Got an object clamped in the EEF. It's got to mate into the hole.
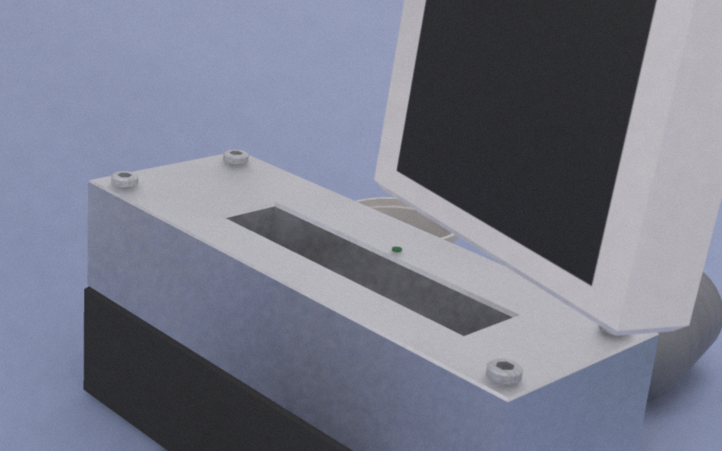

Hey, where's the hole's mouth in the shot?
[358, 261]

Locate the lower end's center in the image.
[511, 252]

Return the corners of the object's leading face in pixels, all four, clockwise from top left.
[383, 190], [432, 190], [672, 331], [616, 335]

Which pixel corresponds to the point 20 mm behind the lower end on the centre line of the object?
[536, 126]

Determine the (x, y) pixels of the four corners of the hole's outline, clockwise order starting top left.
[223, 215], [274, 203], [514, 314], [463, 333]

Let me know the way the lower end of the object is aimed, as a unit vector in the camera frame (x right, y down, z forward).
[-0.16, 0.94, 0.29]

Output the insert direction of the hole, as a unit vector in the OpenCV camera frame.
[-0.08, 0.93, 0.35]

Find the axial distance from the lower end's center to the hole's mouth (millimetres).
20

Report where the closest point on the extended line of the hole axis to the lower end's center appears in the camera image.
[368, 159]

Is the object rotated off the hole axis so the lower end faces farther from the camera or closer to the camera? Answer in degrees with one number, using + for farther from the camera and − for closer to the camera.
-4

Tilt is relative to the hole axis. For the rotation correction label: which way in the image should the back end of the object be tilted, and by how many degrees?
Left, 4°

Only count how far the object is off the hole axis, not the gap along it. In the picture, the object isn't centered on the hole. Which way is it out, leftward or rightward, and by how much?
Rightward, 25 mm

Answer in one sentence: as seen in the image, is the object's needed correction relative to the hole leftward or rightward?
Its needed correction is leftward.

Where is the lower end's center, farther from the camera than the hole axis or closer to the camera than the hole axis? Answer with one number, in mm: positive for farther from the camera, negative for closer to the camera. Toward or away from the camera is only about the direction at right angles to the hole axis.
-38

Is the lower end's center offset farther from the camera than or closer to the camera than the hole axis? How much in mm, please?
38 mm closer

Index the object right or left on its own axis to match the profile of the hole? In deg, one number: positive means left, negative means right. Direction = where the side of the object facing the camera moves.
-15

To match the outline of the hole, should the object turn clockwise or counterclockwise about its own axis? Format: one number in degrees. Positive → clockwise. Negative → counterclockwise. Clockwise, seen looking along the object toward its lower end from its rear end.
-15
